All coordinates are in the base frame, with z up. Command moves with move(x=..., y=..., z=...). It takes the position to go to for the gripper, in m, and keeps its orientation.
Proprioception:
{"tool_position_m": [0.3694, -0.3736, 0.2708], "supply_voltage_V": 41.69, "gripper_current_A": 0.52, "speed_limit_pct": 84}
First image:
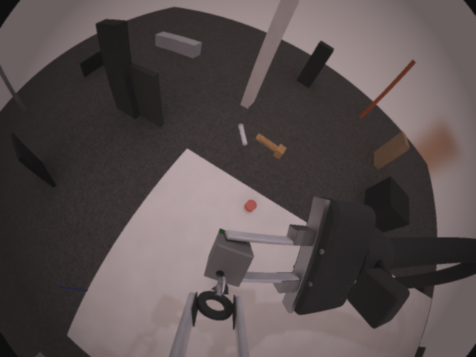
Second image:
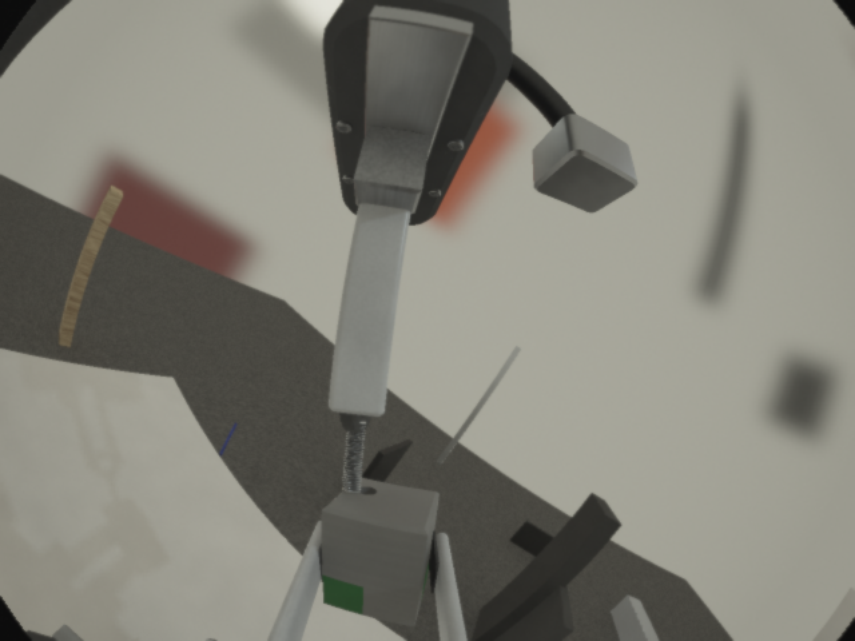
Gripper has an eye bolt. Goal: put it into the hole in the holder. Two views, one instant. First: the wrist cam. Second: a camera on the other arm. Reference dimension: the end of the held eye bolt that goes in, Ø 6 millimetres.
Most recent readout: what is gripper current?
0.52 A
